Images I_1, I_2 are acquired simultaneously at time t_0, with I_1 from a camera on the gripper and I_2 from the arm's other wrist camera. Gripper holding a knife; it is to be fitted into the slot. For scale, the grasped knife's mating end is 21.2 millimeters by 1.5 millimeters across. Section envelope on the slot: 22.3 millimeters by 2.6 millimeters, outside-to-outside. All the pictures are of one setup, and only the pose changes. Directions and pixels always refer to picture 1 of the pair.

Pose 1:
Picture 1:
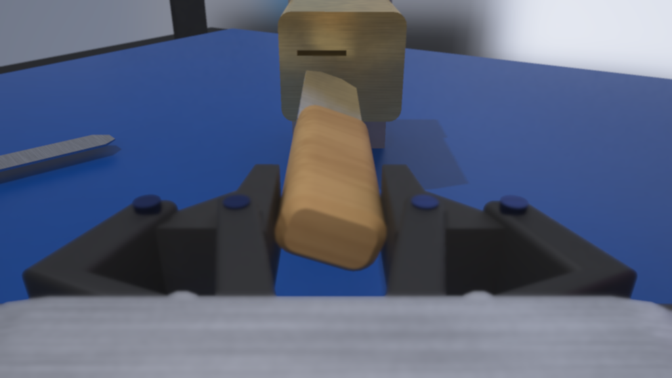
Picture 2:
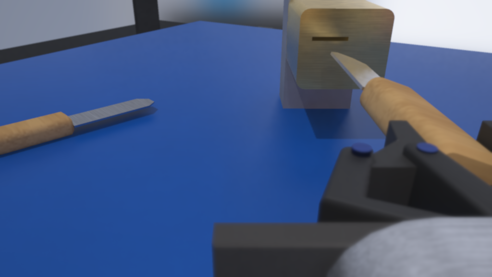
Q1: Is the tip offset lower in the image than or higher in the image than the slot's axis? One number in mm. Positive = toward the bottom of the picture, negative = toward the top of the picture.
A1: +5
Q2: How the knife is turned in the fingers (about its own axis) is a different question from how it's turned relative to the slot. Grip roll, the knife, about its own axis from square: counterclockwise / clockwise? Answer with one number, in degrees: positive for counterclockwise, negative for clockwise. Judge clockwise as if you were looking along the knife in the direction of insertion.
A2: -19
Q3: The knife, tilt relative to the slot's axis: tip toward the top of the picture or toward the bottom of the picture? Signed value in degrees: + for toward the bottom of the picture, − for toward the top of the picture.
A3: 0
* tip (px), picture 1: (331, 76)
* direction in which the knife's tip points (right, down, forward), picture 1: [0.00, -0.44, 0.90]
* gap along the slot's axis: 22 mm

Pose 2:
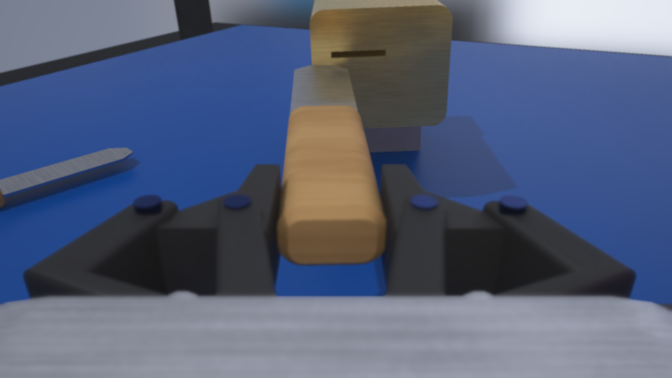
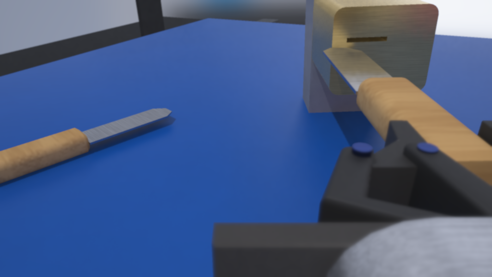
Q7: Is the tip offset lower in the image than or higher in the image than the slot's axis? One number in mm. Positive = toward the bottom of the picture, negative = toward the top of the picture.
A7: +5
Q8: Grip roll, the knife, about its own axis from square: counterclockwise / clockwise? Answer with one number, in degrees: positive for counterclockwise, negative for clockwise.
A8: 0
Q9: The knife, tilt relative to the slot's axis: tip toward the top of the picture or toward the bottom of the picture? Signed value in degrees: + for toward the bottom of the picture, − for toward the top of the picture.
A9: -1
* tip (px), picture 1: (320, 66)
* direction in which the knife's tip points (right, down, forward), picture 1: [-0.04, -0.48, 0.88]
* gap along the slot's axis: 0 mm

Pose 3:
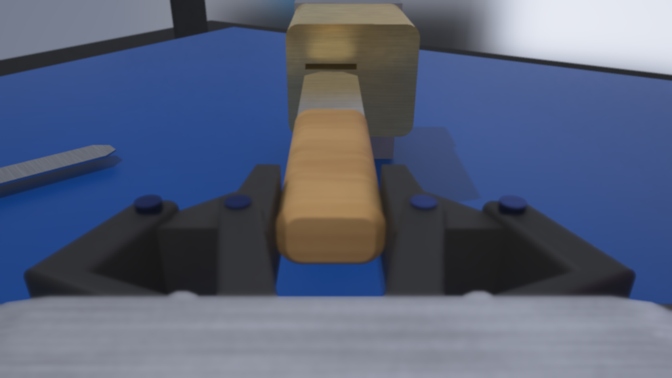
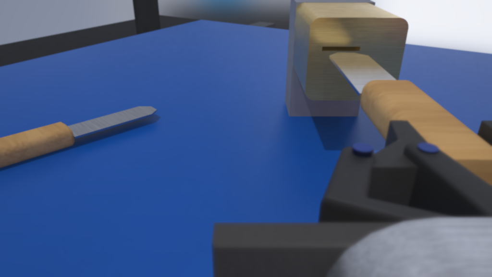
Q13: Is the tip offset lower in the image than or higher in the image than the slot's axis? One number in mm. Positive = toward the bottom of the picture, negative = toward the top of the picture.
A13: 0
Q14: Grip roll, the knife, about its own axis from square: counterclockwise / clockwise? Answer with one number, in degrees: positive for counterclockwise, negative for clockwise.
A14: 0
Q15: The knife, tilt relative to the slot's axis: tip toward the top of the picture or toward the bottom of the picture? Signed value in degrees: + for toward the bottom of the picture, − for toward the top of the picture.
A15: 0
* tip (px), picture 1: (331, 72)
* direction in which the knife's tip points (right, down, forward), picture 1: [0.00, -0.46, 0.89]
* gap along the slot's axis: 10 mm

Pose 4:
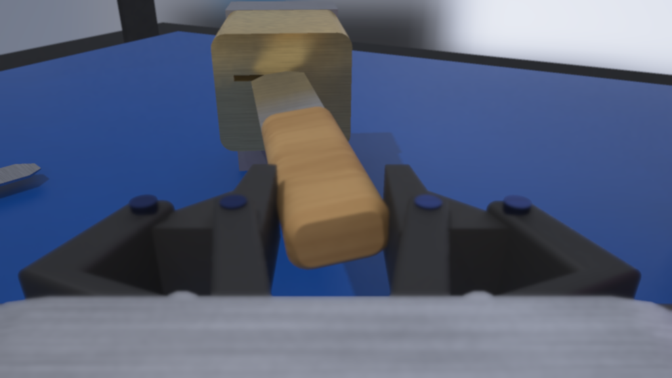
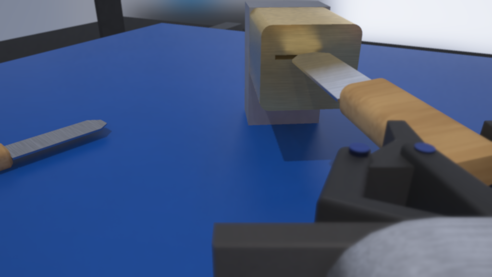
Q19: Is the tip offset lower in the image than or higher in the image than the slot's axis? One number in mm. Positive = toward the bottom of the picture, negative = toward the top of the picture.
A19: -2
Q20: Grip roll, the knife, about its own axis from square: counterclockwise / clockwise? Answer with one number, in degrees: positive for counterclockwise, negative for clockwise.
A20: +7
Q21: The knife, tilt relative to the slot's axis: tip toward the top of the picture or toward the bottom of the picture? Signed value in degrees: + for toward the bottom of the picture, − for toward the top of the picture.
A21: 0
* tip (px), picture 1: (276, 73)
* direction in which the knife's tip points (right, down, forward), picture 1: [-0.19, -0.45, 0.87]
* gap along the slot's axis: 1 mm

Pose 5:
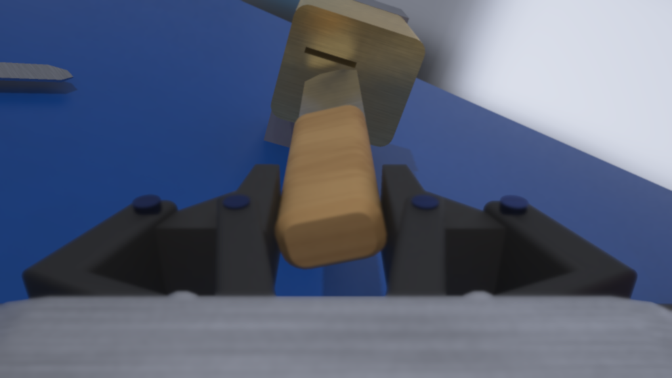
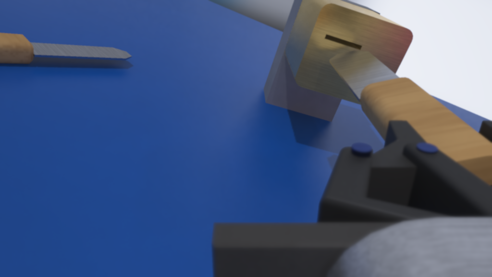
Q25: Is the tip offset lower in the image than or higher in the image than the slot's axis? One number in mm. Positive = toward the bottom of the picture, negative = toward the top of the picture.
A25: +5
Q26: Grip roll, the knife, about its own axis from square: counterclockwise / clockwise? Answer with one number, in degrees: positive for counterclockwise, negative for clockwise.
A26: +13
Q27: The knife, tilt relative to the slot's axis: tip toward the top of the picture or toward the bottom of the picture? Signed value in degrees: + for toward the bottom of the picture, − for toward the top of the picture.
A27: 0
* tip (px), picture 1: (331, 72)
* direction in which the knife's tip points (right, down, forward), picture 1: [0.00, -0.46, 0.89]
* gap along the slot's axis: 6 mm

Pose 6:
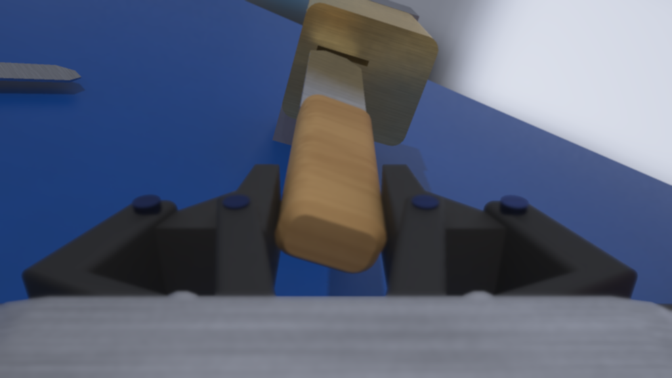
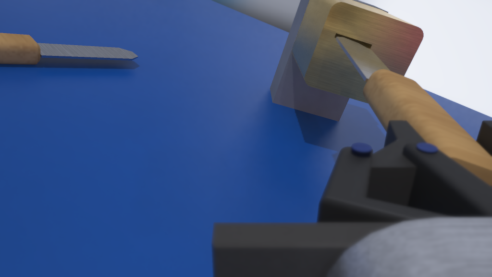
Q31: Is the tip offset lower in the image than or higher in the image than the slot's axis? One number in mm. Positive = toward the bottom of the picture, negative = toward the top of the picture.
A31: -1
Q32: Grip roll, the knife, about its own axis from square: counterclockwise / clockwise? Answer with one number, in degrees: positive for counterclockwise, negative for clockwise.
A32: -20
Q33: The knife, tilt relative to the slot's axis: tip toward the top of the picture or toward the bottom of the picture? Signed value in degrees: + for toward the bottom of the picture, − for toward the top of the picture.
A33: -4
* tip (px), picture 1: (335, 55)
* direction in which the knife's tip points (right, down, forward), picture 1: [0.01, -0.51, 0.86]
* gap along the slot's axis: 4 mm
